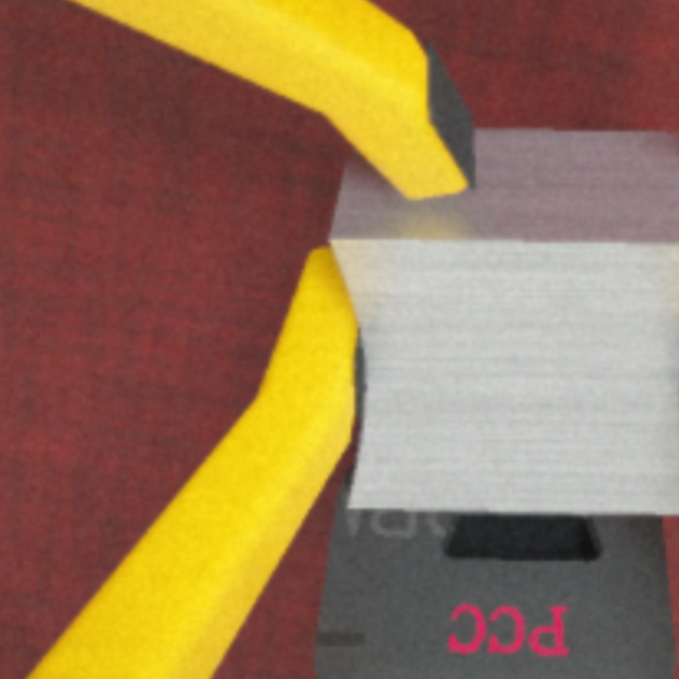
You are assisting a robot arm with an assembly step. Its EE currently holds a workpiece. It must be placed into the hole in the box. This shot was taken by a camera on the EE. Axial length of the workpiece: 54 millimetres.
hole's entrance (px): (522, 529)

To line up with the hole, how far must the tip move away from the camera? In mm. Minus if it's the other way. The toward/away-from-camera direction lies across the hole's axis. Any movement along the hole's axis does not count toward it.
0.3
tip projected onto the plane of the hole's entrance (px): (521, 531)

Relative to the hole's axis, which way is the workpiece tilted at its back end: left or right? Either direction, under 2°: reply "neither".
neither
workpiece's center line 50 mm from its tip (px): (525, 206)
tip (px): (521, 494)

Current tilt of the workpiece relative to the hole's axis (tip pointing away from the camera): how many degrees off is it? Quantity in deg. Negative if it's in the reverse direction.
-5
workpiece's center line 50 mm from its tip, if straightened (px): (524, 231)
